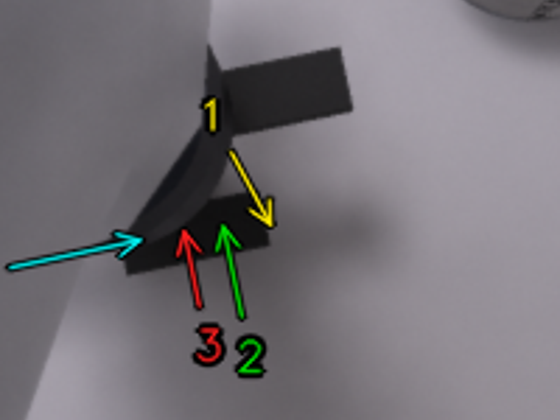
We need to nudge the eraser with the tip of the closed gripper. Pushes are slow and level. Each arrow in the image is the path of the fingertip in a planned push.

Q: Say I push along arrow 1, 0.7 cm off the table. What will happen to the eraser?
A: It slides, and turns clockwise by about 35° (seen from above).
